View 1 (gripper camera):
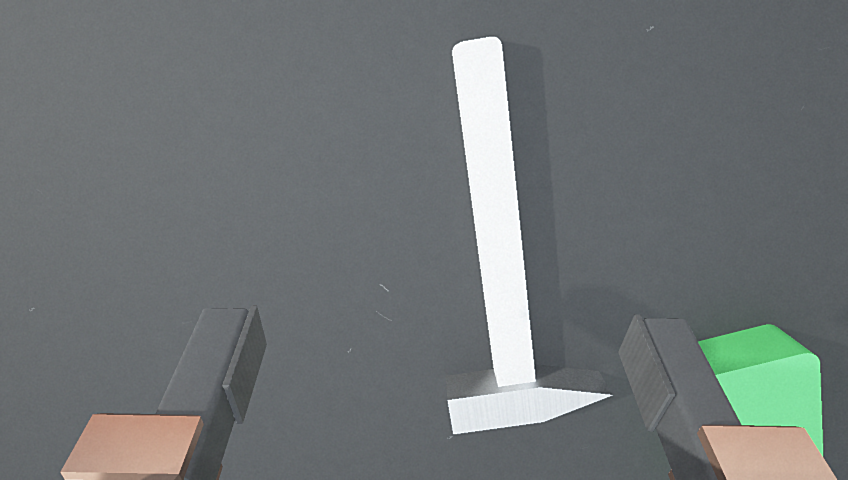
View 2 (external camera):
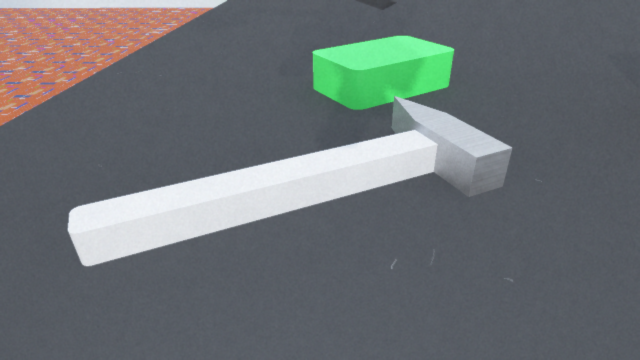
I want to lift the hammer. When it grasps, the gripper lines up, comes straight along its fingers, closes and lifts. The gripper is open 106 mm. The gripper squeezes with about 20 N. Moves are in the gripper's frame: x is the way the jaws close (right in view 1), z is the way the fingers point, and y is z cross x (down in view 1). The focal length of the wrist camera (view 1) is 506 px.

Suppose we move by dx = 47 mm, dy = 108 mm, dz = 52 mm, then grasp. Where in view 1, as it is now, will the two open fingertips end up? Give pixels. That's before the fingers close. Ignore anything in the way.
(418, 391) and (625, 395)

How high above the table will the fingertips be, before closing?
14 mm

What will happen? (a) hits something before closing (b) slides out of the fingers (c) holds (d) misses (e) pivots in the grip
c
